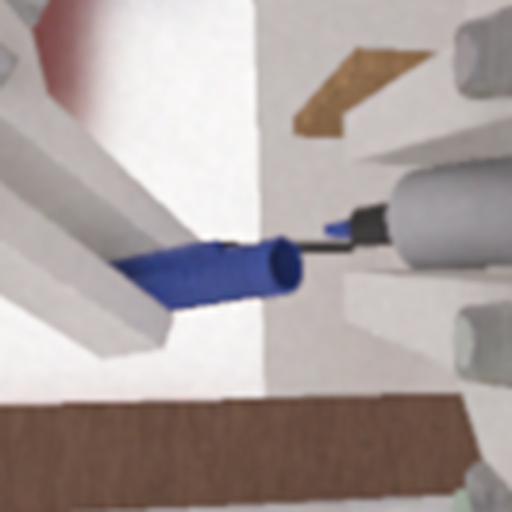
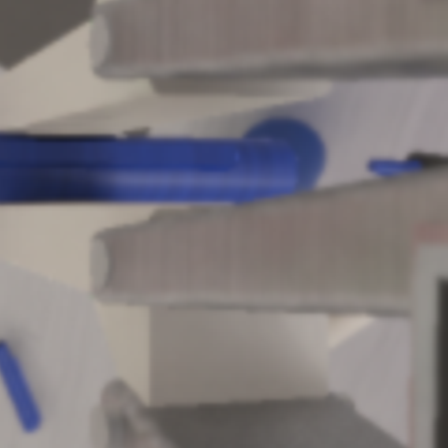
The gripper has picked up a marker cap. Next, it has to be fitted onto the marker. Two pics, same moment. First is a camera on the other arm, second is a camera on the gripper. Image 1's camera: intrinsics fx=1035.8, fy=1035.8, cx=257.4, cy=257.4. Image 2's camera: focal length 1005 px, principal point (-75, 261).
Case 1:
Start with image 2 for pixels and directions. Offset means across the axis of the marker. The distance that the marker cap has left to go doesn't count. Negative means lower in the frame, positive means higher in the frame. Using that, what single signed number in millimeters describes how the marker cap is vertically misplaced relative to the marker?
-3.0 mm

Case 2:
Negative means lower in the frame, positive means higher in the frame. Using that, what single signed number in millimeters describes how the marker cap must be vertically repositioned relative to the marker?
+3.0 mm

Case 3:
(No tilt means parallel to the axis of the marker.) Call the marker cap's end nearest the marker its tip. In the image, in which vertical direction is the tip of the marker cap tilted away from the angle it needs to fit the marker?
Up

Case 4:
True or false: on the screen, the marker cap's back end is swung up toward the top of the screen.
False

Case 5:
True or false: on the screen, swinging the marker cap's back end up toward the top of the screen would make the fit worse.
False

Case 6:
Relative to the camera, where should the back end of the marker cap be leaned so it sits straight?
Away from the camera

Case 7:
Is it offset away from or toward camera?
Away

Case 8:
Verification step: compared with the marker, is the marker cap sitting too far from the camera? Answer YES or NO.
YES
